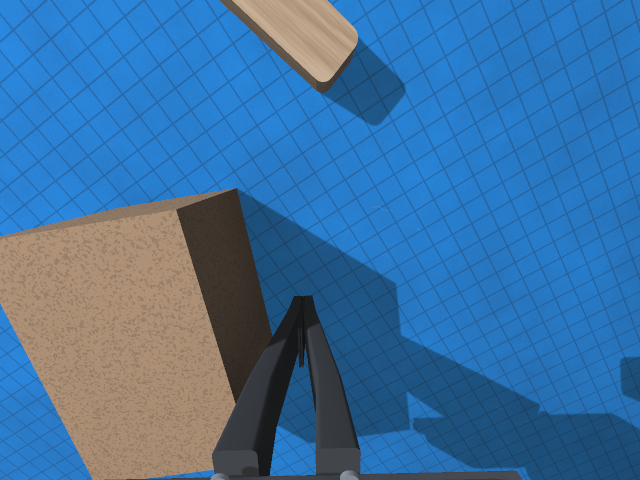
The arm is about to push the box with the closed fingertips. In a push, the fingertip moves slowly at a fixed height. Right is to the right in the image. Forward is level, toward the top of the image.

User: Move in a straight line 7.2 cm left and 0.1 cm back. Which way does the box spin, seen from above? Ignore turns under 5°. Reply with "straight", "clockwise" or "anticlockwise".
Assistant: clockwise

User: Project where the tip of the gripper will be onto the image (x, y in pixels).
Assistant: [188, 313]

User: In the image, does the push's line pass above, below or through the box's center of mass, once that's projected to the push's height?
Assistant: Below it
